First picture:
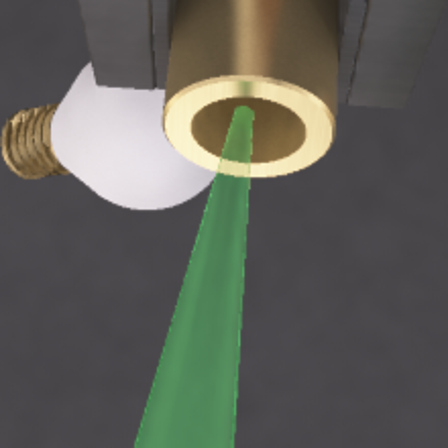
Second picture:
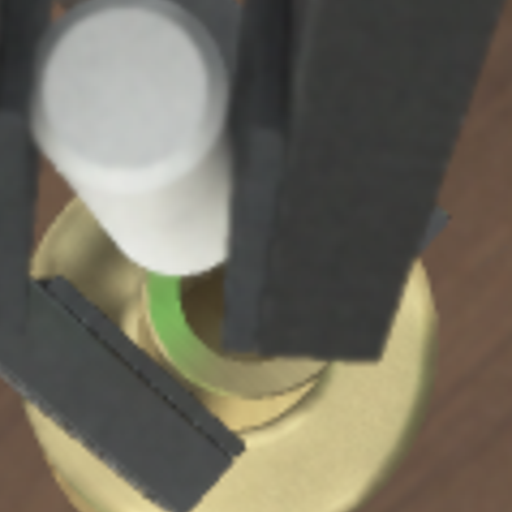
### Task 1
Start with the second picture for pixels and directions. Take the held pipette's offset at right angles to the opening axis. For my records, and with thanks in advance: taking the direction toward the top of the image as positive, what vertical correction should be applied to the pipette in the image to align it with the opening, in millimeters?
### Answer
-3.0 mm
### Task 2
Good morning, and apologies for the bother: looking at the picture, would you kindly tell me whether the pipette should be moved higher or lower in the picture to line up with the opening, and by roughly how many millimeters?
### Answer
Lower, by 3.0 mm
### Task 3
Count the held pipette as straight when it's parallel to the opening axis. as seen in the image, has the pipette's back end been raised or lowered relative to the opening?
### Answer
it's been lowered.
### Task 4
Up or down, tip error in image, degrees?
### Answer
Up 2°
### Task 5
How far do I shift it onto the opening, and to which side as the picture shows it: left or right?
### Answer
4.2 mm to the right
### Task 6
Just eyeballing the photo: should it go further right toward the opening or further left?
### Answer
It should go further right.
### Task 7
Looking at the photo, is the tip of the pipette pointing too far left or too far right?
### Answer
It's pointing too far right.
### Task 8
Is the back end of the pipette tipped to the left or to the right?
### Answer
left
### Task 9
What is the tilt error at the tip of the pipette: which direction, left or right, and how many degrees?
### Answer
Right, 4°
